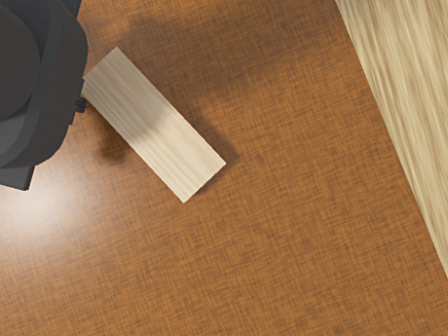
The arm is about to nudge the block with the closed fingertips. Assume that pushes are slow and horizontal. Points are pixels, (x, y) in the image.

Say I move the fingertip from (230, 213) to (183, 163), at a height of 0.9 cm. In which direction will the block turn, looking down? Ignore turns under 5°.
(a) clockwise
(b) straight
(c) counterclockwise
b
